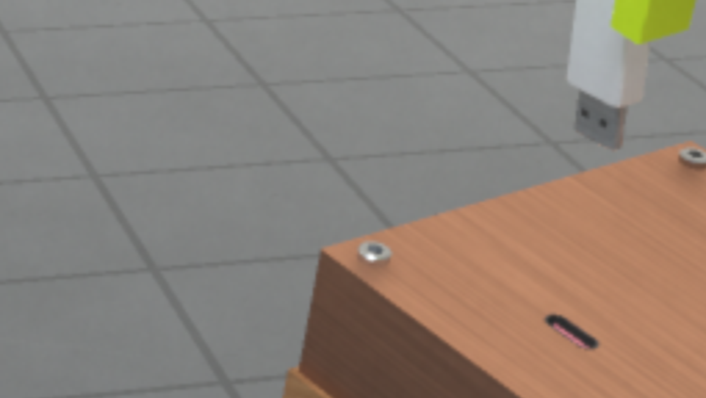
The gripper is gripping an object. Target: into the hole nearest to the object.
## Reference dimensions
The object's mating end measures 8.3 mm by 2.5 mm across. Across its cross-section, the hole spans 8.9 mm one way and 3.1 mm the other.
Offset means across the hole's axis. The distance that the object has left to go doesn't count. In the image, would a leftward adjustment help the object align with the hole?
No
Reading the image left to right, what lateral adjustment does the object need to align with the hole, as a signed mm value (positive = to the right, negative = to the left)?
+2.5 mm
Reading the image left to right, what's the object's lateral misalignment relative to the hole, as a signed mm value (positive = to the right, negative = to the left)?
-2.5 mm
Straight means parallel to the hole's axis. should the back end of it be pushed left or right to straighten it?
right
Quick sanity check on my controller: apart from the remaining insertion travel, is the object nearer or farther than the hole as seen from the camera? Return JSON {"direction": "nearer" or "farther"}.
{"direction": "nearer"}
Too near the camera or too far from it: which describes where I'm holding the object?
Too near the camera.
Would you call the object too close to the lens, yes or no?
Yes
